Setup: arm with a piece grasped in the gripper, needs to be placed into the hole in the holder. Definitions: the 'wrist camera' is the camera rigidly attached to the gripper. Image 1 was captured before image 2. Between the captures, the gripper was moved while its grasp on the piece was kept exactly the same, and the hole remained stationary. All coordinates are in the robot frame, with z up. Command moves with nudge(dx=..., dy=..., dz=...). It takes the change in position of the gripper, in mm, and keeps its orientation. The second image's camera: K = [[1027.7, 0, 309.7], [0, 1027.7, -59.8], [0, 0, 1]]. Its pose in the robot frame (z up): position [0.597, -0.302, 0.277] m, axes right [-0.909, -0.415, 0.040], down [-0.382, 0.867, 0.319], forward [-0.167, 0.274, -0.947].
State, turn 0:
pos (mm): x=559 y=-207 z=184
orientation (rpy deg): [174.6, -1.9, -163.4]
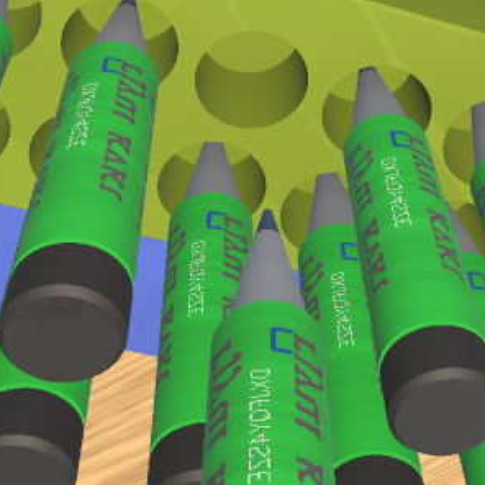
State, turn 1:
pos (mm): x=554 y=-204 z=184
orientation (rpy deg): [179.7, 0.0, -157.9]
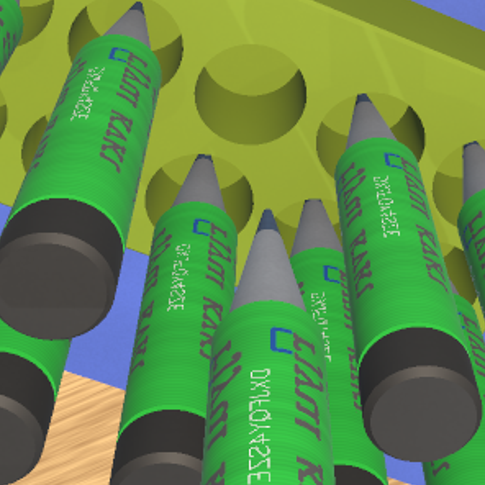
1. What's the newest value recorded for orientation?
[179.7, 0.0, -157.9]
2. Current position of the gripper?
x=554 y=-204 z=184
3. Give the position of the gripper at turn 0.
x=559 y=-207 z=184
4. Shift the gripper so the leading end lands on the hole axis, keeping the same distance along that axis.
nudge(dx=7, dy=-7, dz=0)
